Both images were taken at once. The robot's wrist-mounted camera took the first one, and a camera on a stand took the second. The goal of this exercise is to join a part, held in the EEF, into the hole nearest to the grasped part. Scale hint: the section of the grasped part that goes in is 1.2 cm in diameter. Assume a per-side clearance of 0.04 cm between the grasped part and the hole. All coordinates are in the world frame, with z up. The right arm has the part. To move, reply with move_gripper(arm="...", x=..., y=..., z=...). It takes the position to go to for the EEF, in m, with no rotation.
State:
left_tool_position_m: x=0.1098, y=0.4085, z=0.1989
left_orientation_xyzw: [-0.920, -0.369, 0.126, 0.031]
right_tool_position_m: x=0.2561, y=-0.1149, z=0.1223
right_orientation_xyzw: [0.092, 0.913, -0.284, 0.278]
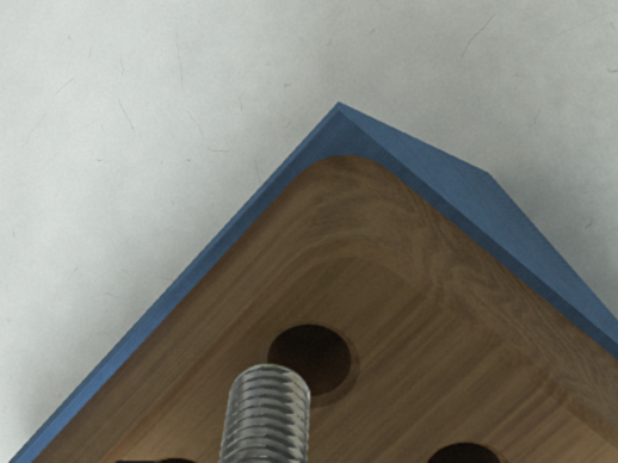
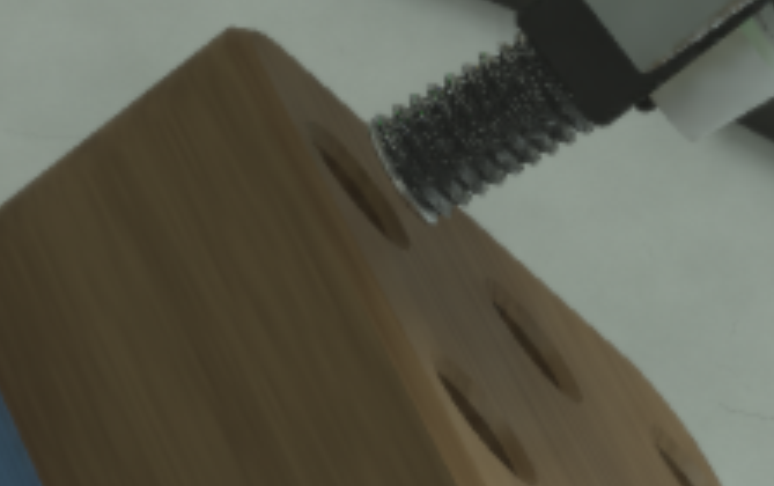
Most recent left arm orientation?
[-0.920, -0.369, 0.126, 0.031]
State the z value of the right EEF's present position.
0.1223 m
